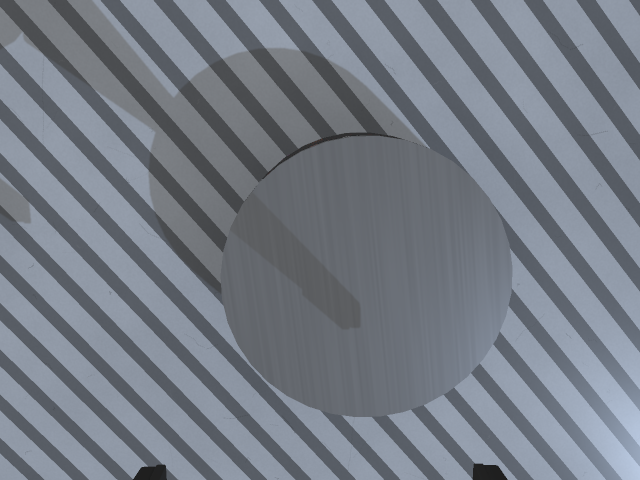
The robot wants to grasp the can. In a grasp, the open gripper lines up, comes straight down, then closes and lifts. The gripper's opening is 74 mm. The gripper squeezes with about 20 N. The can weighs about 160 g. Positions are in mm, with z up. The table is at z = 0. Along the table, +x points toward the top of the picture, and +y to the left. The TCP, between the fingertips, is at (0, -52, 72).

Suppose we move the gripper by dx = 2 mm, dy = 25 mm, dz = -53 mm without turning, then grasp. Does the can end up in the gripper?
No.

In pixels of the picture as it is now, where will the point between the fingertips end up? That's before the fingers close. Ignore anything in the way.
(243, 374)
